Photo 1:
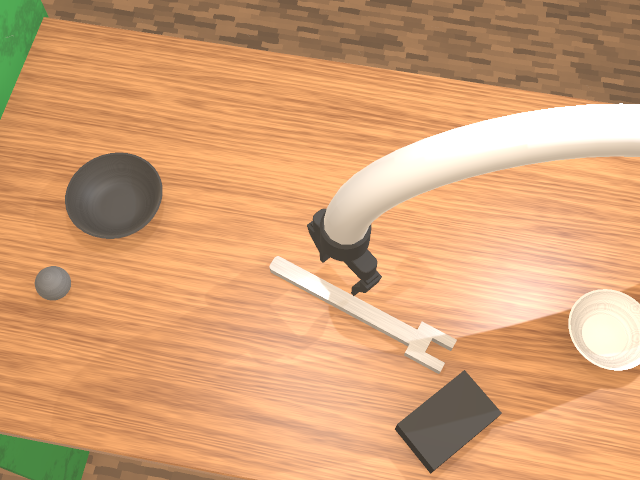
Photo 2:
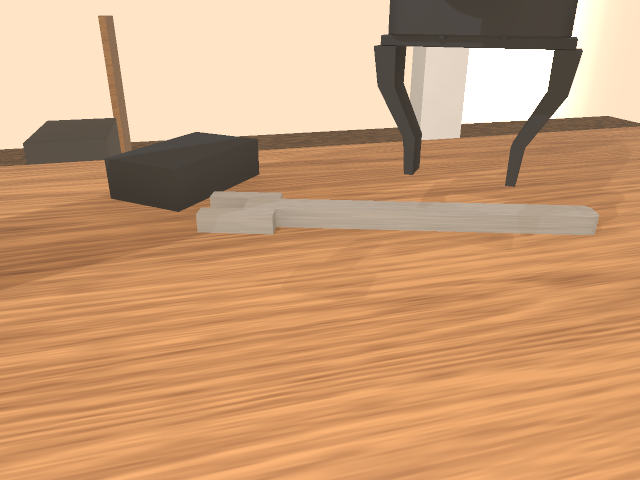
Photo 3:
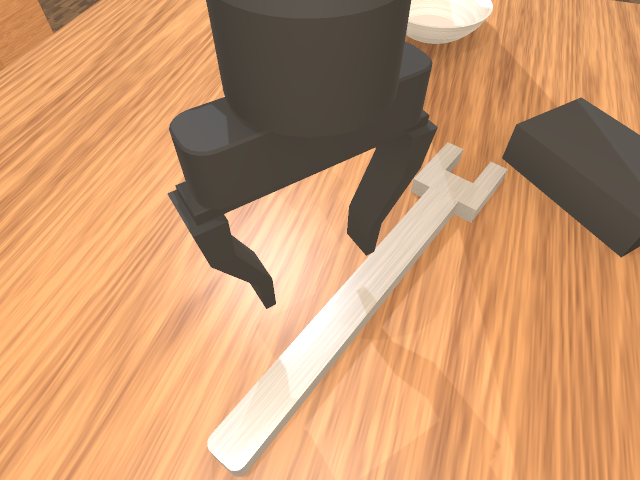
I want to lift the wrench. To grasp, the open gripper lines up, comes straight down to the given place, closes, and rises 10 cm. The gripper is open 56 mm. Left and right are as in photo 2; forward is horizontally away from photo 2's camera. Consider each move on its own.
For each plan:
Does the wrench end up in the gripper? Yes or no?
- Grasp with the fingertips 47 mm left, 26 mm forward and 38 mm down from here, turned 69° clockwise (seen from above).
Yes
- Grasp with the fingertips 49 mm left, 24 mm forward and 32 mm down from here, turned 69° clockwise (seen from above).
Yes
